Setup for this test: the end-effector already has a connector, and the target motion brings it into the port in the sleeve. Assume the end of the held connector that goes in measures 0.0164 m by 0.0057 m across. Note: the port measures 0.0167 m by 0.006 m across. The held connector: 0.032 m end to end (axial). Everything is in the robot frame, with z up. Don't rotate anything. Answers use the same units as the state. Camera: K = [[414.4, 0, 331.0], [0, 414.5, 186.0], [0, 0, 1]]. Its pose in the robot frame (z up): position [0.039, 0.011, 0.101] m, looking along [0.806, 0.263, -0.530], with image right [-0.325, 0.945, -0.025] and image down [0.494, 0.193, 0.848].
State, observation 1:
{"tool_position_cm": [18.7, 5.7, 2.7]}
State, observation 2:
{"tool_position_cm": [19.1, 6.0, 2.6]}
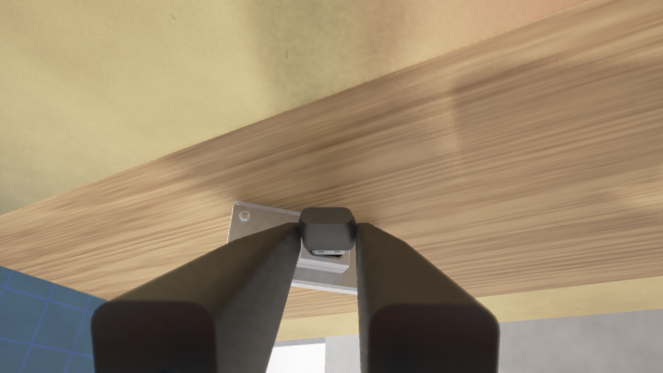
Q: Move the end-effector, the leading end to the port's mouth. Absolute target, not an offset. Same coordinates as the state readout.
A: [19.5, 5.9, 2.5]
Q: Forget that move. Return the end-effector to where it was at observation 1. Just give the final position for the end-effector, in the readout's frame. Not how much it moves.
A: [18.7, 5.7, 2.7]
